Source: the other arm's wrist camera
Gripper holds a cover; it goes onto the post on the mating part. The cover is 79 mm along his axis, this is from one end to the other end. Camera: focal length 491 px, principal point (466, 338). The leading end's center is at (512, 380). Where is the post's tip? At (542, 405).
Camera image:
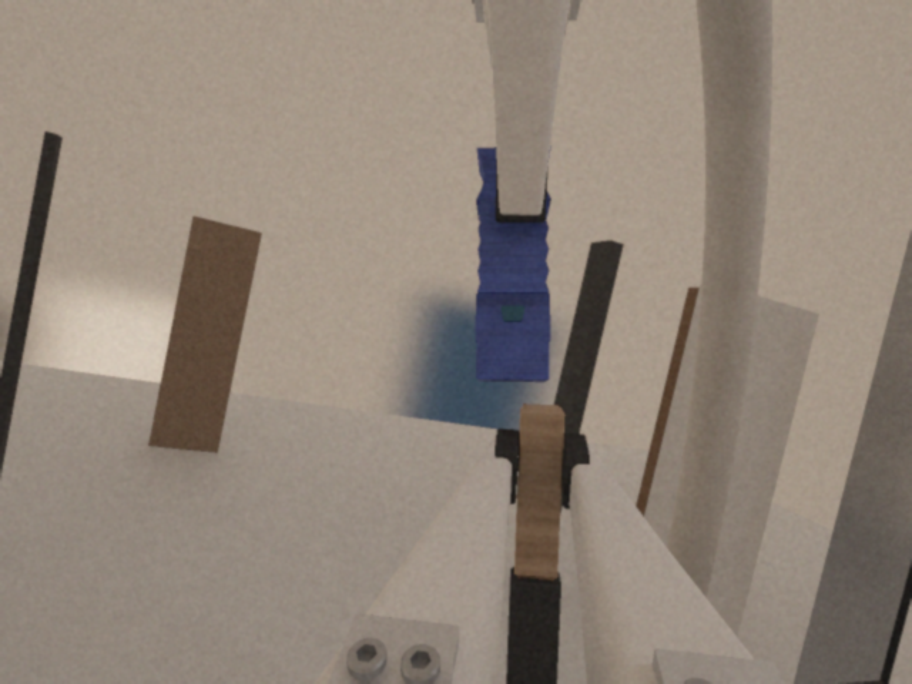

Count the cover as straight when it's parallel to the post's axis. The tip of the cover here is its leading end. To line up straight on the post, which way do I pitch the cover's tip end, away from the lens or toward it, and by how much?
Away from the lens, 11°
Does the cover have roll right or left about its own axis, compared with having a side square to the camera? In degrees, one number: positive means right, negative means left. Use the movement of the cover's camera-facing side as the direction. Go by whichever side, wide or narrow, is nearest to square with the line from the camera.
+1
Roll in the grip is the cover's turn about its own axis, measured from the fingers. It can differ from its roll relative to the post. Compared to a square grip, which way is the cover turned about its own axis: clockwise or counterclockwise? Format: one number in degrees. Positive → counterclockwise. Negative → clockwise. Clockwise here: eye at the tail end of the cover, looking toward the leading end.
+1
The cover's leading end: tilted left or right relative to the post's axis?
Right
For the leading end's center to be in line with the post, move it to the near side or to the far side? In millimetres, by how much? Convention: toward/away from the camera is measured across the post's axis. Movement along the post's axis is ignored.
Can't tell exactly from this view: probably between 12 mm to the near side and 1 mm to the near side. I'd look again from closer, or from another side.
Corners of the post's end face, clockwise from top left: (523, 402), (559, 404), (561, 408), (523, 406)
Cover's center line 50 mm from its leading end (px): (512, 239)
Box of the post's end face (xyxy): [523, 402, 561, 408]
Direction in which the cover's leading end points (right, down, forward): [-0.02, 0.99, -0.13]
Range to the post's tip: 16.7 cm
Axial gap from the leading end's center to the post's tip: 7 mm
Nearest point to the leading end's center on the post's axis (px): (543, 383)
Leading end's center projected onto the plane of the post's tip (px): (511, 402)
